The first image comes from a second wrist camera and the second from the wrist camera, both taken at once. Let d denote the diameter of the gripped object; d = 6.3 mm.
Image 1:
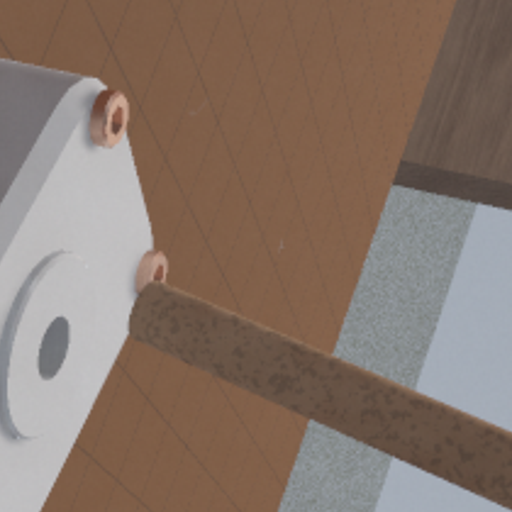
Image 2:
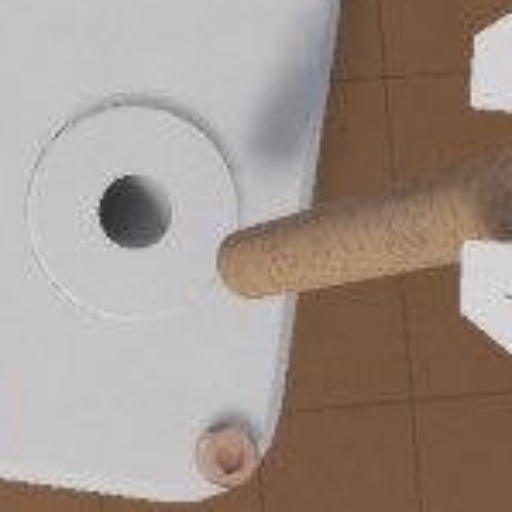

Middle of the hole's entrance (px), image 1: (54, 348)
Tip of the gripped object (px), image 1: (146, 310)
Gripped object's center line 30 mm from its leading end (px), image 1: (422, 431)
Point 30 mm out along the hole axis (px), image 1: (323, 425)
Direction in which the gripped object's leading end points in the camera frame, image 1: [-0.83, -0.41, 0.37]
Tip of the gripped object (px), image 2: (250, 263)
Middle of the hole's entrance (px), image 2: (135, 211)
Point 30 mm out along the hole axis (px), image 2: (237, 231)
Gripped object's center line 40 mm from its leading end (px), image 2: (463, 212)
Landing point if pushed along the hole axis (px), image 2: (212, 254)
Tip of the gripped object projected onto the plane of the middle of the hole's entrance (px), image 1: (48, 283)
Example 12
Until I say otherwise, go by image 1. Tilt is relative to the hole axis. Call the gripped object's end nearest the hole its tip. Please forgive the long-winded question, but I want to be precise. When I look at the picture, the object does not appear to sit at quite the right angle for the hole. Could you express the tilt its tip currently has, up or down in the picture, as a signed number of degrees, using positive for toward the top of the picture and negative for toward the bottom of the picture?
+8.1°
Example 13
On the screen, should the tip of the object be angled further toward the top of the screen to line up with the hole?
No
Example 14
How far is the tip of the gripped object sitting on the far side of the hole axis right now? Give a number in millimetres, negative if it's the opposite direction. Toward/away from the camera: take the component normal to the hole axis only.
-5.6
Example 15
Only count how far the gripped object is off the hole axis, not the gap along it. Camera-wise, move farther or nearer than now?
Farther
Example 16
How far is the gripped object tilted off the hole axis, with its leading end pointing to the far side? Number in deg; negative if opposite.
5.1
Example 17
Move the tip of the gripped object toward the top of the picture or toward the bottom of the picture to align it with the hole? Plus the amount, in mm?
Down, 6.3 mm
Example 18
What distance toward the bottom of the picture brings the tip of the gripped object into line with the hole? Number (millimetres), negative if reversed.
6.3
